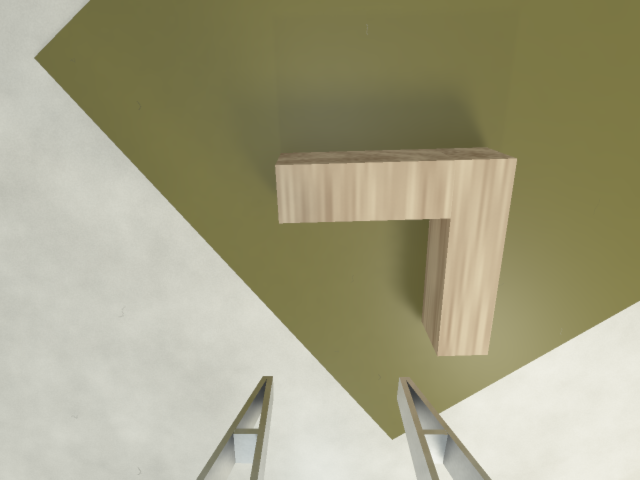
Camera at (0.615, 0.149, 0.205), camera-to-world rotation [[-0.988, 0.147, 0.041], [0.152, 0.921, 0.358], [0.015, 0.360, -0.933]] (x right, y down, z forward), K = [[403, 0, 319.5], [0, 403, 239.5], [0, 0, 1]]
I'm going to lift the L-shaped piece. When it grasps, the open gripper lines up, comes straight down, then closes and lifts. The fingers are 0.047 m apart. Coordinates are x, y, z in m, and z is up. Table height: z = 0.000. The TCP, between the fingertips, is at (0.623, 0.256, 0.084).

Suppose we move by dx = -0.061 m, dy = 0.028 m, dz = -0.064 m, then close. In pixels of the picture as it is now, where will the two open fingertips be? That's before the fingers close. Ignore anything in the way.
(405, 330) and (491, 331)

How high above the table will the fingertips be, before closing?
0.020 m

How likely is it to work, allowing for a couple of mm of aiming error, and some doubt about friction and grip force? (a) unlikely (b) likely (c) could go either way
b

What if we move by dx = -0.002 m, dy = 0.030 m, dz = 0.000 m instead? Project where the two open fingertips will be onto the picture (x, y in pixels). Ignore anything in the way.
(292, 445) and (408, 446)

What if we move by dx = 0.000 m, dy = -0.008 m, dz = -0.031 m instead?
(276, 322) and (382, 323)
